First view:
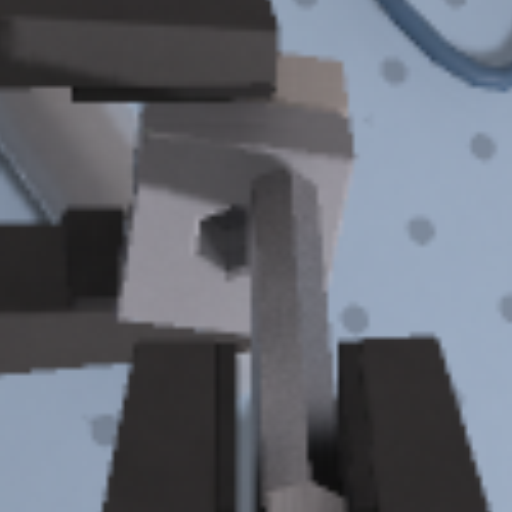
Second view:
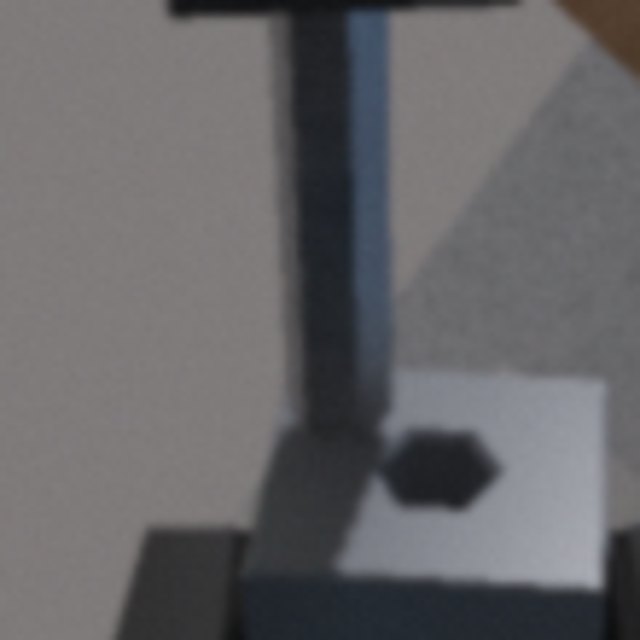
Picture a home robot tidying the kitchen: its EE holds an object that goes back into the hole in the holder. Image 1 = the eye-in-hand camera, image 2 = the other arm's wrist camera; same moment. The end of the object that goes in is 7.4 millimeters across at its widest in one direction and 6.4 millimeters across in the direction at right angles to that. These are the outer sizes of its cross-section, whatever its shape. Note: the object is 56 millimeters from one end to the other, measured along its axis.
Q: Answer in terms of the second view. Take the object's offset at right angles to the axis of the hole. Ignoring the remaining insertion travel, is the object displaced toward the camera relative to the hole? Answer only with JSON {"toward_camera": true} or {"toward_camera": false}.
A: {"toward_camera": false}
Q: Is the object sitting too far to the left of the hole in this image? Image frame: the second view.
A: Yes
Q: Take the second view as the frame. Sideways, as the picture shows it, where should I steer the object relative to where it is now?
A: Further right
